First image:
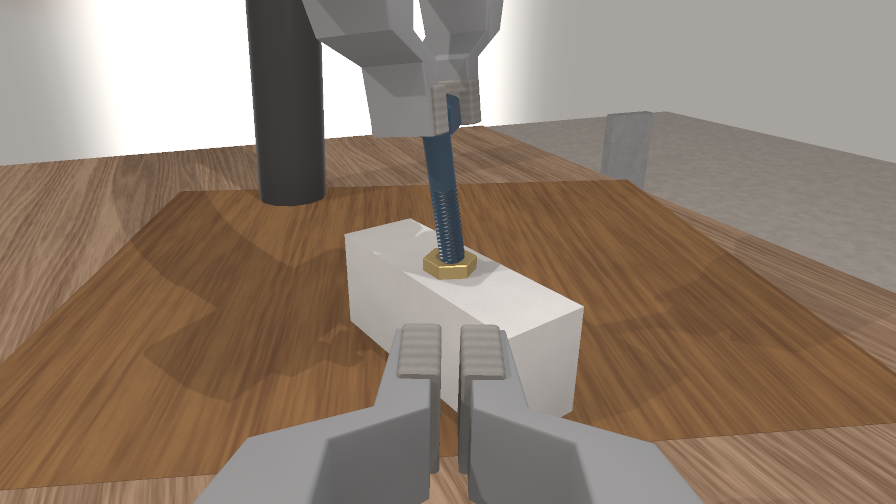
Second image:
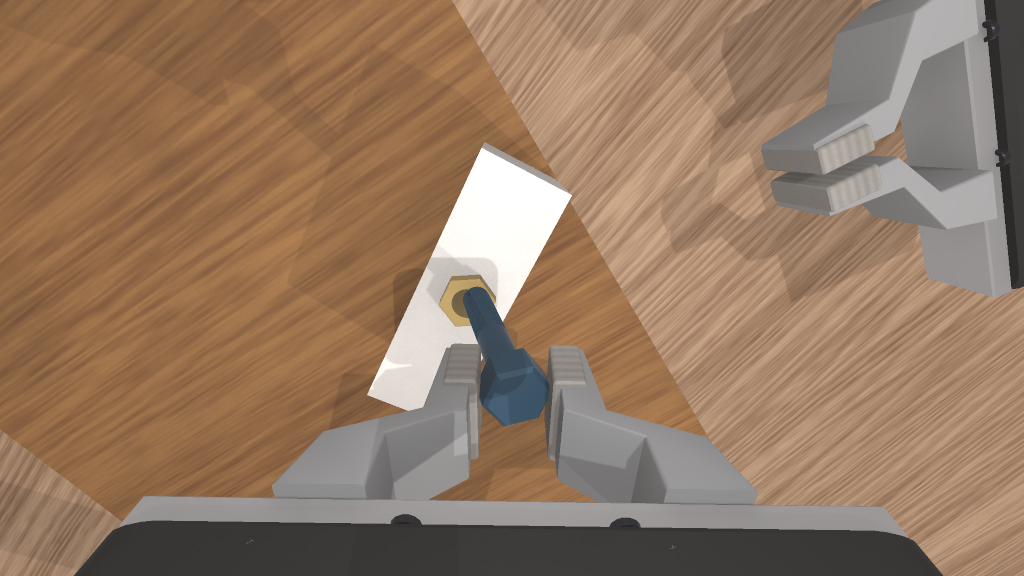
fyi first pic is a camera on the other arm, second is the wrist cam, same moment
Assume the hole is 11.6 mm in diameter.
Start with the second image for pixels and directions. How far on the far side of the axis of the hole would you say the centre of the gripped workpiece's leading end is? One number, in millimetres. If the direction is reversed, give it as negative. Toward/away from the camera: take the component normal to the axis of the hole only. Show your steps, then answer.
The second image: tip at (476, 298), hole at (467, 303)
The first image: tip at (452, 257), hole at (450, 256)
Let g be the gap along the axis, d the offset away from the second image's camera, and s the offset to the right in the second image
s ≈ 3.0 mm
In the second image it looks -2.3 mm out along the axis: 0.39 g + 0.92 d - 0.02 s = -2.3
In the first image it looks -0.3 mm out along the axis: 0.91 g + 0.23 d - 0.34 s = -0.3
Solving: g = 1.6 mm, d = -3.1 mm
Answer: -3.1
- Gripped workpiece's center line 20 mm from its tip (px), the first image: (446, 212)
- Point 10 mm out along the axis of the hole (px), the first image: (450, 232)
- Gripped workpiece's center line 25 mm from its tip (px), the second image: (489, 329)
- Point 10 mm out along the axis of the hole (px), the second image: (465, 314)
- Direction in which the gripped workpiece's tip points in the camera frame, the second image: [-0.24, -0.37, 0.90]
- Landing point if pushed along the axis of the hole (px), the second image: (476, 297)
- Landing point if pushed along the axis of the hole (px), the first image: (452, 260)
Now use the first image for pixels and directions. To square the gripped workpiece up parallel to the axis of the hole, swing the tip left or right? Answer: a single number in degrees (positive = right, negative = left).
-7
